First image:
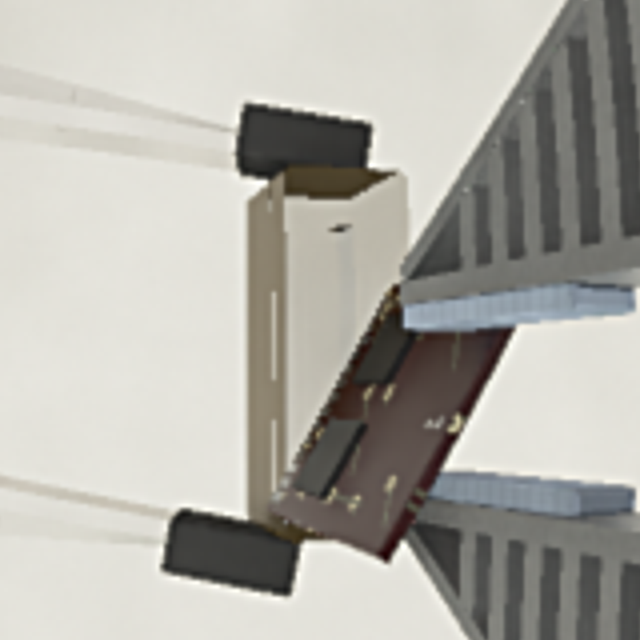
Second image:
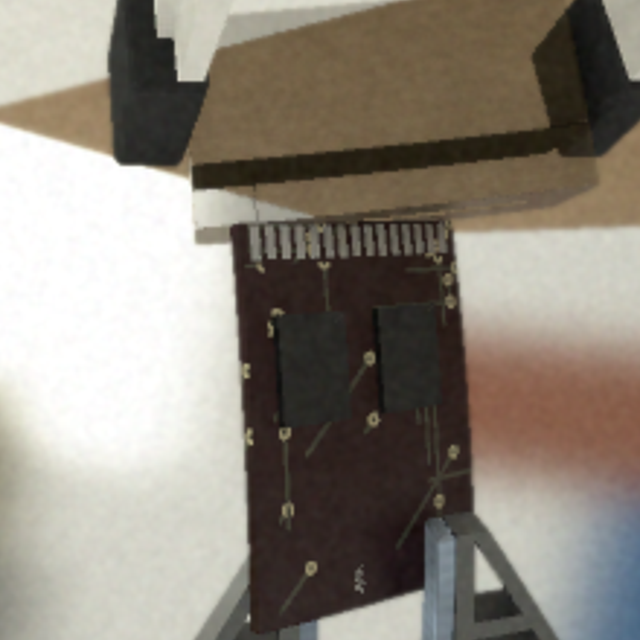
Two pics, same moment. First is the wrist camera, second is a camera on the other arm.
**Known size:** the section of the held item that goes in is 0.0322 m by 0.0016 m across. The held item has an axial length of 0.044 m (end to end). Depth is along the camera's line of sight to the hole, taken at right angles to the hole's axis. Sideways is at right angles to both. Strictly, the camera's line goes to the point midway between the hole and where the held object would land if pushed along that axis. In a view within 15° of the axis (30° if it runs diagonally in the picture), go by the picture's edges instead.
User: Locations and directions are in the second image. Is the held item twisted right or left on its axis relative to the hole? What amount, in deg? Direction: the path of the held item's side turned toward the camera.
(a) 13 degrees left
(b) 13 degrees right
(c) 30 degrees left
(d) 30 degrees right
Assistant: d

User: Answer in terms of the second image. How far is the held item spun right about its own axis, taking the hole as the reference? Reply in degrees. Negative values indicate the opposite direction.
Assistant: 30

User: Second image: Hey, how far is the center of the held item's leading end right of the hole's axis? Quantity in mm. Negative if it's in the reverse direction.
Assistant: -5.2

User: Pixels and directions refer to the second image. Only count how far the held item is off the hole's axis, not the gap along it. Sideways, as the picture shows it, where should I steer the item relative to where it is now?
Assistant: Further right

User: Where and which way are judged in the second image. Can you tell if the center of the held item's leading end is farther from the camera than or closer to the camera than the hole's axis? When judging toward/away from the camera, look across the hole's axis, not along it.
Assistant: closer

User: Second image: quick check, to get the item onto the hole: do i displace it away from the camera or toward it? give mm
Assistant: away from the camera, 3.4 mm

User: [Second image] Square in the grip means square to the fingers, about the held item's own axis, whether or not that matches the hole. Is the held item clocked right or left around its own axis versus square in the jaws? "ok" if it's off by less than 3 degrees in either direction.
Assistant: right
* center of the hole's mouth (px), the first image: (350, 353)
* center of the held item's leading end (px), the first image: (333, 399)
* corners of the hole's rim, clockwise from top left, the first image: (341, 224), (355, 225), (357, 483), (342, 483)
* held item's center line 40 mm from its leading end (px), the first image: (454, 401)
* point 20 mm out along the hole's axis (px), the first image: (404, 346)
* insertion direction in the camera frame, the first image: [-0.03, 0.00, 1.00]
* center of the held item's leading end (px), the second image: (350, 222)
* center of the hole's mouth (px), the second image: (394, 218)
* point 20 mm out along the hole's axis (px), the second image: (410, 389)
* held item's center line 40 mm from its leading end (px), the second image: (372, 571)
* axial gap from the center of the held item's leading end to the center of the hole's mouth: 0.2 mm
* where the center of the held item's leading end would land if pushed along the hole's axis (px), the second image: (349, 220)
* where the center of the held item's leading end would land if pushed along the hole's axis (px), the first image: (333, 399)

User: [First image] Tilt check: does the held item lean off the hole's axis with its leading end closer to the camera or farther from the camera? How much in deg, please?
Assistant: 0 degrees

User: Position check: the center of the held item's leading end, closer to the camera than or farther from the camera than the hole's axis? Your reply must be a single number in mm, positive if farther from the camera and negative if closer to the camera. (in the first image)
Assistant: -2.7

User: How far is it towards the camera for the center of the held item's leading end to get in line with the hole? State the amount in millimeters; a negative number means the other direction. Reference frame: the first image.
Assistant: -2.7
